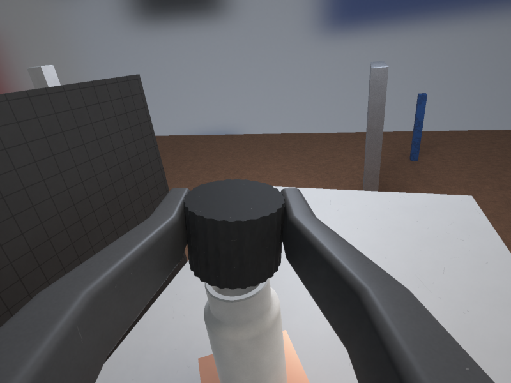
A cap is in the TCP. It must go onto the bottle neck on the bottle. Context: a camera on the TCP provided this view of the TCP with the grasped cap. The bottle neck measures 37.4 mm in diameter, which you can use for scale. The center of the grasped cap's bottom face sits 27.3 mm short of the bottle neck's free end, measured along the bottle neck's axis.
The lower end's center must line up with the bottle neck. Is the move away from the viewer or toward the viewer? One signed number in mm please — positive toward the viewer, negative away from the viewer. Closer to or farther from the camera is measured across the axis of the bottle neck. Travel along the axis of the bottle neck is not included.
-18.4

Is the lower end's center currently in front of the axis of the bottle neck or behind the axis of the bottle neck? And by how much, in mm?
18.4 mm in front

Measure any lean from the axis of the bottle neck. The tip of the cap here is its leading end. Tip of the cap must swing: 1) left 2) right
2

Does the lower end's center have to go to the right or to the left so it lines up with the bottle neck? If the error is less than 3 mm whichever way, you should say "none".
none

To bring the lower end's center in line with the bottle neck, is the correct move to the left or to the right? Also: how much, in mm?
1.0 mm left

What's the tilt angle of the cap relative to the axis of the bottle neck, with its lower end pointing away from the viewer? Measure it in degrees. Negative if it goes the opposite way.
-1
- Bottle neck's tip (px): x=236, y=276
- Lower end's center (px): x=235, y=257
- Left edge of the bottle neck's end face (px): x=205, y=282
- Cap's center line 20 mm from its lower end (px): x=235, y=220
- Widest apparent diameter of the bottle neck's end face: 63 px
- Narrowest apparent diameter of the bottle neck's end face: 42 px
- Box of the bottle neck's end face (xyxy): [205, 256, 267, 300]
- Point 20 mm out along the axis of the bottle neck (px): x=231, y=247
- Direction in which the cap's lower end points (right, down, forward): [-0.02, 0.92, 0.40]
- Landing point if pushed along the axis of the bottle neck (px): x=242, y=299
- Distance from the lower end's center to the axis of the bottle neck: 18.4 mm
